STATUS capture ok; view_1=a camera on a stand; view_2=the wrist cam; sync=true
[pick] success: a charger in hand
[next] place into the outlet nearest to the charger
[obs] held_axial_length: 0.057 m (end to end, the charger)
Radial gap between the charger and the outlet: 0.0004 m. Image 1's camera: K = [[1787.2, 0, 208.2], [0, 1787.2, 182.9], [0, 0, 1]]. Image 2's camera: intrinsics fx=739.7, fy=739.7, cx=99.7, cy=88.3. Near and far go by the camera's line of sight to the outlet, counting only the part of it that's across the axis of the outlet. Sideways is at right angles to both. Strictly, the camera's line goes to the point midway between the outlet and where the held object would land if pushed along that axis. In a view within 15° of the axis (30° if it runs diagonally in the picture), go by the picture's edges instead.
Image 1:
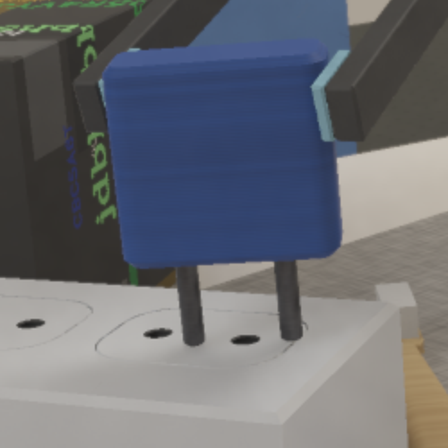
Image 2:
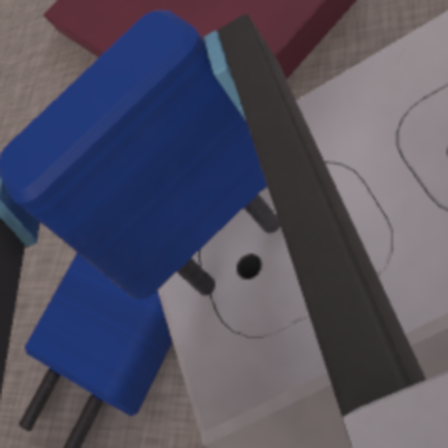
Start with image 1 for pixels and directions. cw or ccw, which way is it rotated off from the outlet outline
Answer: ccw

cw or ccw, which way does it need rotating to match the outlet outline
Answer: cw

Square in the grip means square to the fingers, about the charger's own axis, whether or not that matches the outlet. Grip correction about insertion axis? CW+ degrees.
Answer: +21°

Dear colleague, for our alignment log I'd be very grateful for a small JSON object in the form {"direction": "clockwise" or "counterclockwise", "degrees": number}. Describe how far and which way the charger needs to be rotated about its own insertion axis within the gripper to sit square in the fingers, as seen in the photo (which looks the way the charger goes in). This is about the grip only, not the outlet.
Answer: {"direction": "clockwise", "degrees": 21}

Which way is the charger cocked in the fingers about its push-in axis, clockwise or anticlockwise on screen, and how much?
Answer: anticlockwise, 21°

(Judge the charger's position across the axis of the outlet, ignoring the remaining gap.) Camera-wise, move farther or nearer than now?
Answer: Farther

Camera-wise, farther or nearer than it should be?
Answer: Nearer

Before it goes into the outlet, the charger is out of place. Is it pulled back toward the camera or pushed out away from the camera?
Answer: Pulled back

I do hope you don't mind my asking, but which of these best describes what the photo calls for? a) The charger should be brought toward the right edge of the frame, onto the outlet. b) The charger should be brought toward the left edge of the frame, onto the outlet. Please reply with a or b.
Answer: b

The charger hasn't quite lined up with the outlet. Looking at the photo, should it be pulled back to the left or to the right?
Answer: It should be pulled back to the left.

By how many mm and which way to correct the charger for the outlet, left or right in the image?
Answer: 8.1 mm left

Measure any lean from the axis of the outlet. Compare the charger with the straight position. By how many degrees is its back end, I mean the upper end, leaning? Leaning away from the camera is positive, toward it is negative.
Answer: -2°

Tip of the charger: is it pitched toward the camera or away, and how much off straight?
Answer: Away, 2°

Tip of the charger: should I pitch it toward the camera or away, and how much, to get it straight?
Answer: Toward, 2°
